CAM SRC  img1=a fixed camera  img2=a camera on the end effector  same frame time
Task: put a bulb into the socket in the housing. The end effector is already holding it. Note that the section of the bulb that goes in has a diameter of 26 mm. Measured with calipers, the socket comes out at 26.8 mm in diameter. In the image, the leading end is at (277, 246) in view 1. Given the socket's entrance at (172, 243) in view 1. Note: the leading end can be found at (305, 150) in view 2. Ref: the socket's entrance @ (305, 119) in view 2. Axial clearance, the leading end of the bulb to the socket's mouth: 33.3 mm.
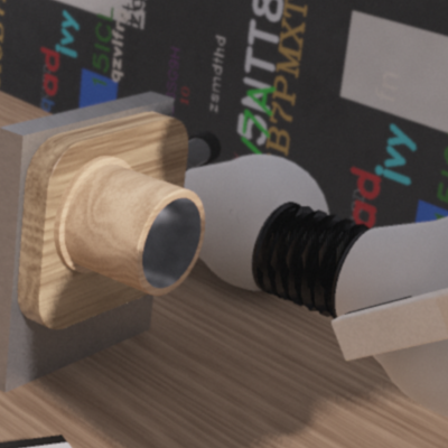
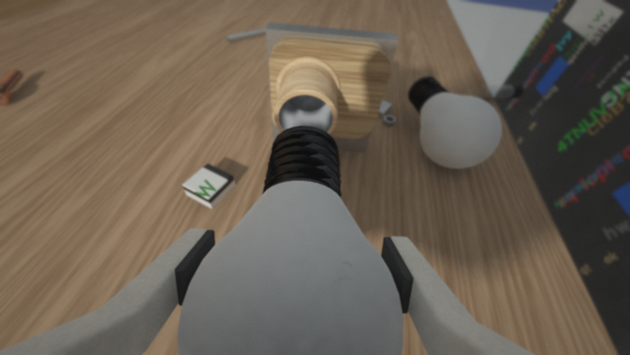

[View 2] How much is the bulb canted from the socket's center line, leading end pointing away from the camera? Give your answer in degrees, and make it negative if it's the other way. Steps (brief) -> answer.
If it were straight, the bulb would be seen about 43° from end-on
It's seen about 43° from end-on
Its tail end leans 43 - 43 = 0°
Answer: 0

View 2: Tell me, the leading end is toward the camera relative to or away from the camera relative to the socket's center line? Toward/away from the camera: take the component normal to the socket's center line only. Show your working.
View 2: leading end at (305, 150), socket at (305, 119)
View 1: leading end at (277, 246), socket at (172, 243)
Let g be the gap along the axis, d the offset away from view 2's camera, and s the offset to the right in view 2
s ≈ 0.9 mm
In view 2 it looks 11.8 mm out along the axis: 0.59 g + 0.81 d = 11.8
In view 1 it looks 26.1 mm out along the axis: 0.84 g + 0.23 d + 0.49 s = 26.1
Solving: g = 33.2 mm, d = -9.6 mm
Answer: Toward

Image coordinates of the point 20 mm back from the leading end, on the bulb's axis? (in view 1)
(342, 269)

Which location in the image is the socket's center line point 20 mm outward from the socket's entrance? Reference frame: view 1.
(230, 265)

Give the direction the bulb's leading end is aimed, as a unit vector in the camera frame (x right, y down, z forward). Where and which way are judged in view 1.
[-0.74, -0.26, 0.62]

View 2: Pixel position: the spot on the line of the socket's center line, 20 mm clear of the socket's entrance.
(303, 146)

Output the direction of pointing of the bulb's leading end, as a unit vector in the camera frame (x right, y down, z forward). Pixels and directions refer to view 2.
[0.02, -0.75, 0.66]

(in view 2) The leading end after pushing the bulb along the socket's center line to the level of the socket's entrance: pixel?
(308, 101)

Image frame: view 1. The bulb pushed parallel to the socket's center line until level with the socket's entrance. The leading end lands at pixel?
(178, 210)
